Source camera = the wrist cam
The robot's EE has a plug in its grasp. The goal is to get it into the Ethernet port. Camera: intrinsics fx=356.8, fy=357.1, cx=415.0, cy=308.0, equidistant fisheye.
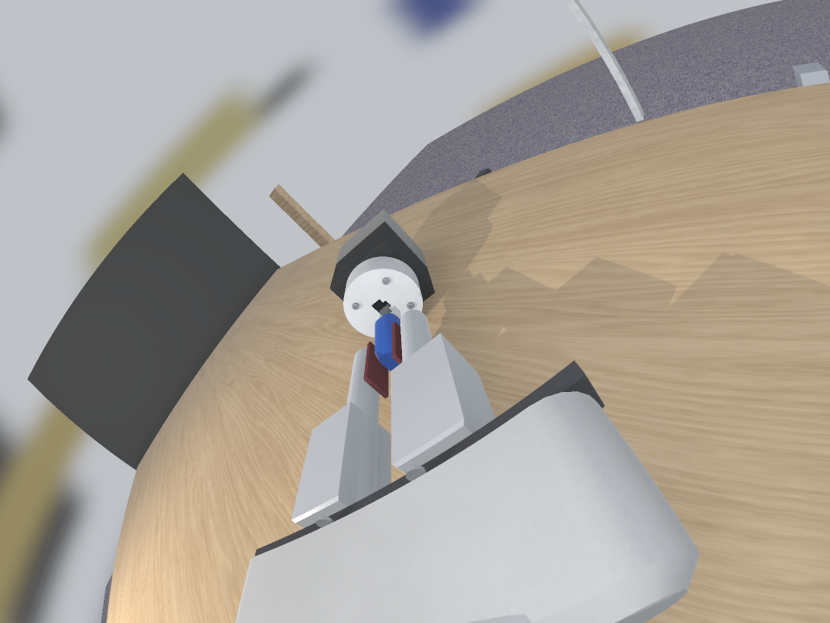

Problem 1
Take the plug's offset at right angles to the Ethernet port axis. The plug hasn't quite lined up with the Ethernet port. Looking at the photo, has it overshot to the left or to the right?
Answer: It has overshot to the right.

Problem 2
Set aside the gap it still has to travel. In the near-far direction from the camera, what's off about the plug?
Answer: It's too near the camera.

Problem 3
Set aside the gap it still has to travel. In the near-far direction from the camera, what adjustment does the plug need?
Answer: Move it farther from the camera.

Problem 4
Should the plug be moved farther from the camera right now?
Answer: Yes
